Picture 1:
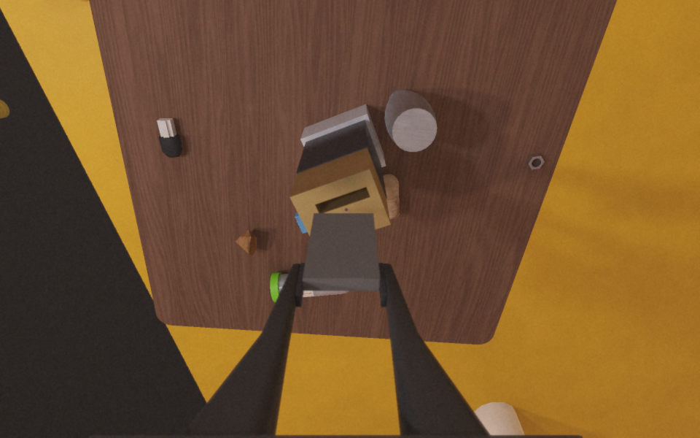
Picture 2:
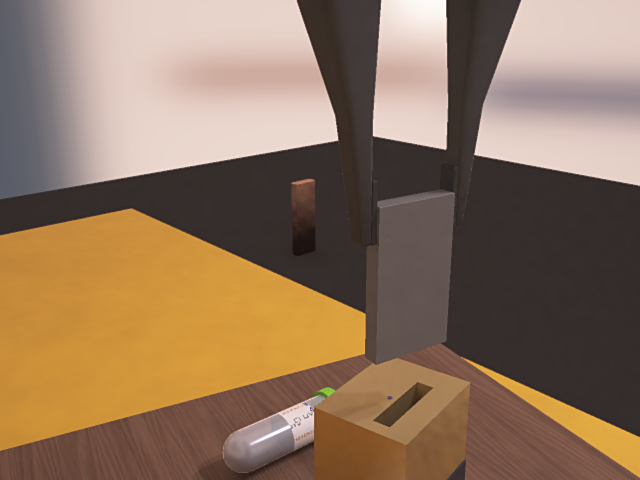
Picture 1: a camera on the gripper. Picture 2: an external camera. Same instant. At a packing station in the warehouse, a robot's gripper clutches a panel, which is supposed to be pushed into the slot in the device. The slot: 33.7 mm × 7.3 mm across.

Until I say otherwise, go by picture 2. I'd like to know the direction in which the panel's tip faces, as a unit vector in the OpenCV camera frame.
[0.01, 0.95, 0.32]
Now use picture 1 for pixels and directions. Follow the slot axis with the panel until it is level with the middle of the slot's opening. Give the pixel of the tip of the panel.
(344, 198)
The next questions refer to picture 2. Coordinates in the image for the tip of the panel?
(406, 349)
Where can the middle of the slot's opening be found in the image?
(404, 403)
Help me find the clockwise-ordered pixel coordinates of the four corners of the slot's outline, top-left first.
(372, 420), (417, 382), (433, 387), (389, 427)
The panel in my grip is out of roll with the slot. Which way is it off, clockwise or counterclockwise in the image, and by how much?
Clockwise, by 21°.
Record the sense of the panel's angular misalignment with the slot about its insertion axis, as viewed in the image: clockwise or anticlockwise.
clockwise
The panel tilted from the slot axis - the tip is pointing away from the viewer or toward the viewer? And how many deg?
0°
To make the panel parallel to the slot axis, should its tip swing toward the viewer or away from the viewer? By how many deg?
0°
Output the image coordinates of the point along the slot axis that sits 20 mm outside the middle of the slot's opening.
(406, 357)
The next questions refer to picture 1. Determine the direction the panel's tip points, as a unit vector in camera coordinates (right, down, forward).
[0.00, -0.49, 0.87]
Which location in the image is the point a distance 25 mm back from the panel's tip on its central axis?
(342, 242)
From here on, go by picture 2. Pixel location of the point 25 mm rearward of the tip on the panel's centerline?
(408, 287)
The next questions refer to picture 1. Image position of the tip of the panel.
(343, 218)
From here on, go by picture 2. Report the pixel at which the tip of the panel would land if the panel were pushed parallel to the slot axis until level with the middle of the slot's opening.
(404, 406)
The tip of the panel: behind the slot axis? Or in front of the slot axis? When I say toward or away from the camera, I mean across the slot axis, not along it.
in front
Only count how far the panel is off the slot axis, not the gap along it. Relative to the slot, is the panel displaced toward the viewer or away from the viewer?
Toward the viewer
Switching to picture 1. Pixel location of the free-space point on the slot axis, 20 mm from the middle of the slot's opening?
(341, 216)
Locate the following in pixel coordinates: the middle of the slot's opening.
(342, 200)
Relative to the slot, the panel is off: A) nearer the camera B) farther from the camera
A
